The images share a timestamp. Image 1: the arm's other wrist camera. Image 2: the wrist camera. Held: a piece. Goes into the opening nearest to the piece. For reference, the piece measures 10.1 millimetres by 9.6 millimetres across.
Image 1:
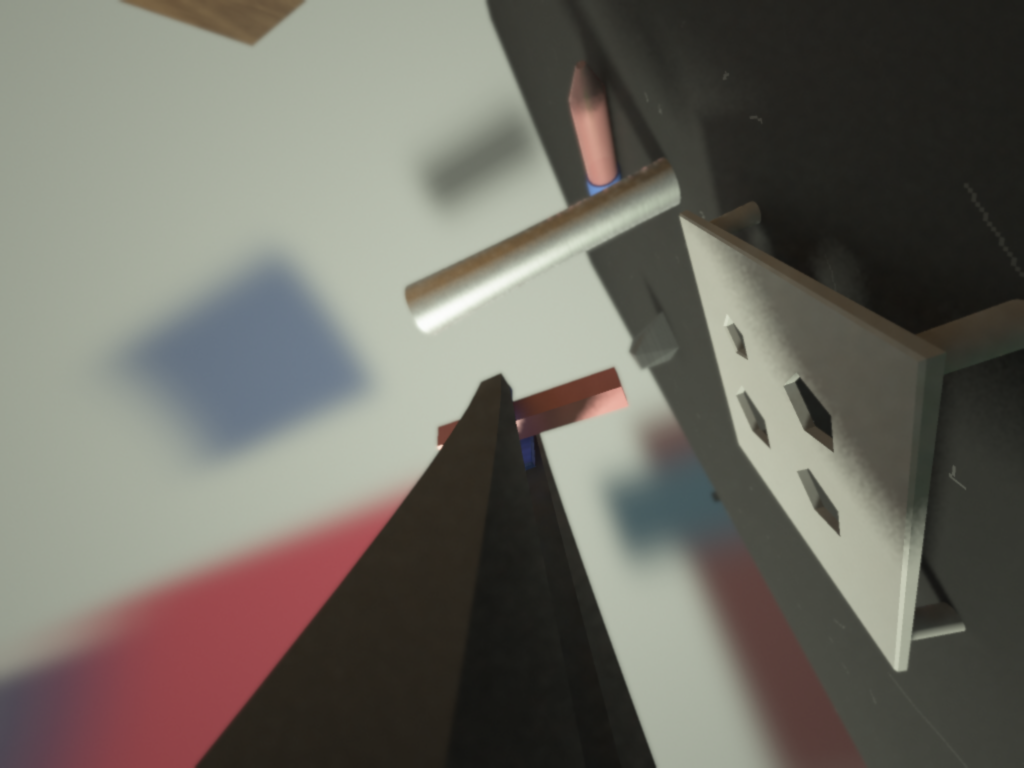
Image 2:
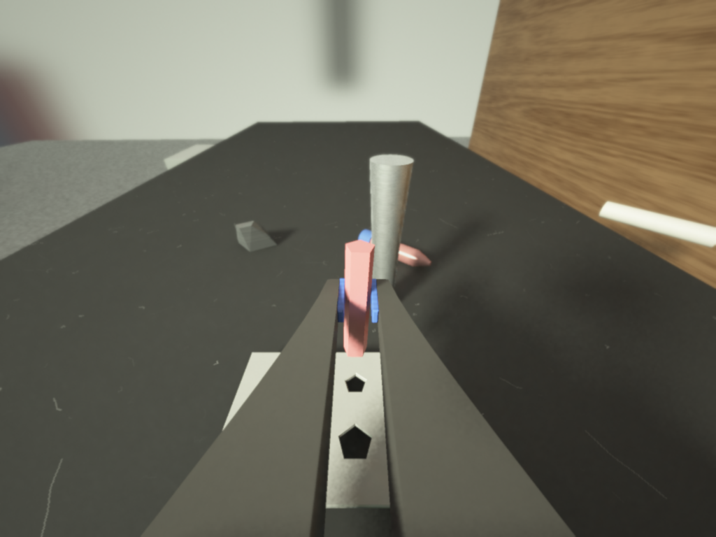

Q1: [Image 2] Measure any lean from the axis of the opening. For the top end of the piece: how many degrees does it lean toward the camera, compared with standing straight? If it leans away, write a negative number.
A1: -3°

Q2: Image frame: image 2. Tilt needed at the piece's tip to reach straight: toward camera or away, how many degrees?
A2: Away, 3°

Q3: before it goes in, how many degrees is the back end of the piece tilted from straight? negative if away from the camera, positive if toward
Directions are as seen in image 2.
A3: -3°

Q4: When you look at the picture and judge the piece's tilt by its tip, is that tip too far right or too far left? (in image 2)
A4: The tip is too far left.

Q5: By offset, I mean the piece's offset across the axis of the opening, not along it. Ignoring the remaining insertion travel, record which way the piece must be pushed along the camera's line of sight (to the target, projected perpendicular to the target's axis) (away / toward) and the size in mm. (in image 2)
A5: Away, 1.1 mm

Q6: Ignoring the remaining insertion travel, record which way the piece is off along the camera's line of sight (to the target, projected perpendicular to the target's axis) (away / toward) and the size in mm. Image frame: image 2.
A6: Toward, 1.1 mm
